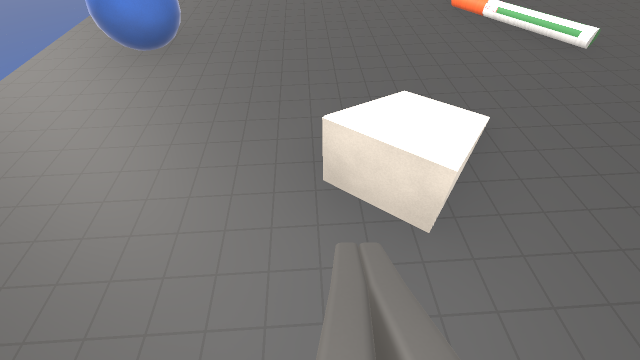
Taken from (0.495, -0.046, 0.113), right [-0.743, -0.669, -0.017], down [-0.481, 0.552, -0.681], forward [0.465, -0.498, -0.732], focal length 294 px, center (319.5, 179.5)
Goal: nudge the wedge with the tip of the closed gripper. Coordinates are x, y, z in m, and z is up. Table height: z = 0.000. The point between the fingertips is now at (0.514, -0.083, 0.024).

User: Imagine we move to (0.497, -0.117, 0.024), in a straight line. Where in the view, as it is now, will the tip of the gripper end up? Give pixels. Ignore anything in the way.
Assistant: (458, 238)

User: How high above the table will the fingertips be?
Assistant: 0.024 m

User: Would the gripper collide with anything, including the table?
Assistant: No.

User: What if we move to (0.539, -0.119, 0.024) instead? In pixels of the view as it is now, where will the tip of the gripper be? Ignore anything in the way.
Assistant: (361, 177)

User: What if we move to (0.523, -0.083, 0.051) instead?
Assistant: (339, 211)
